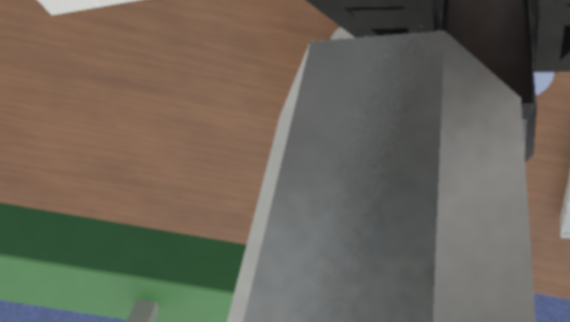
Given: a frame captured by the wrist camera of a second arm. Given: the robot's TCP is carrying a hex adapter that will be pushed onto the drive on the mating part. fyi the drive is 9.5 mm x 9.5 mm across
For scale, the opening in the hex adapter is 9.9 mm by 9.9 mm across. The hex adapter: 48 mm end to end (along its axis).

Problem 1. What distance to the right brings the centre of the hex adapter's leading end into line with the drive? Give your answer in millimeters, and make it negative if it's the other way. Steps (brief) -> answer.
Leading end at (399, 104), drive at (488, 141)
Gap along the axis ≈ 0.2 mm
Pushed straight on, it lands at (399, 102)
Its miss has a component of 90.0 px to the left
Scale that way ≈ 10.43 px/mm
Offset = 90.0 / 10.43 = 8.6 mm
So: 8.6
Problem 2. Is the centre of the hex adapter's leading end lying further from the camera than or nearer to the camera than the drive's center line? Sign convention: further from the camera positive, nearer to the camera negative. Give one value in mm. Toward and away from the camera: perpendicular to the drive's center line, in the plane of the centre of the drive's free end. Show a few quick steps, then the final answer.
Leading end at (399, 104), drive at (488, 141)
Gap along the axis ≈ 0.2 mm
Pushed straight on, it lands at (399, 102)
Its miss has a component of 36.7 px nearer to the camera
Scale that way ≈ 6.13 px/mm
Offset = 36.7 / 6.13 = 6.0 mm
So: -6.0
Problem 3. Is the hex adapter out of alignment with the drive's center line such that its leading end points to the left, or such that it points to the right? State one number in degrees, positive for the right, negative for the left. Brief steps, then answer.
Leading end at (399, 104)
10 mm back along its center line: (389, 204)
If it were straight, that would be at (389, 204)
The difference has a component of 0.2 px to the right
At about 12.37 px/mm, that's 0.2 / 12.37 = 0.0 mm
Its tail end leans asin(0.0 / 10) = 0° that way
So: 0
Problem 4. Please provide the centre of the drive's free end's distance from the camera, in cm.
6.8 cm
